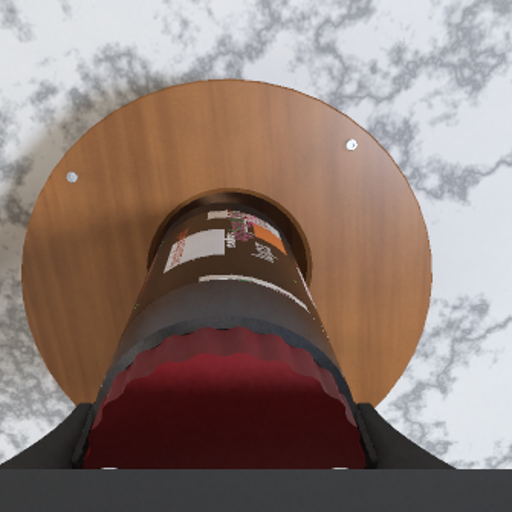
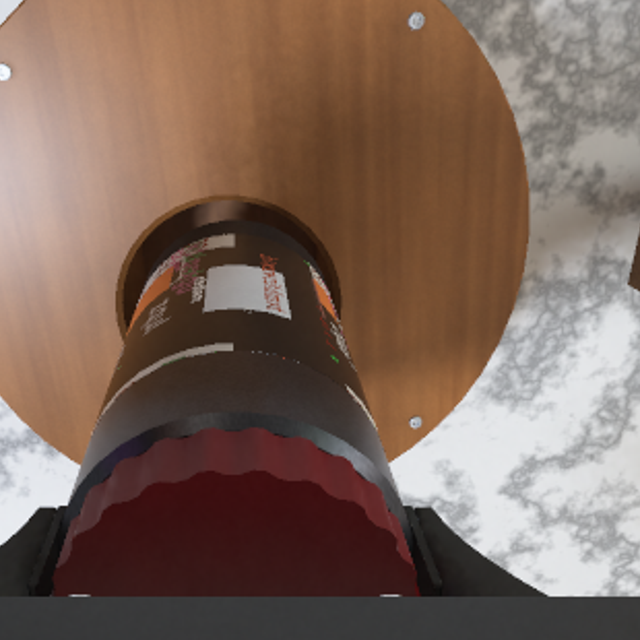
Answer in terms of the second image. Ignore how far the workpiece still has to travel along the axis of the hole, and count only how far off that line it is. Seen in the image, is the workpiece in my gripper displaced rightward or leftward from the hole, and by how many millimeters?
Rightward, 2.3 mm
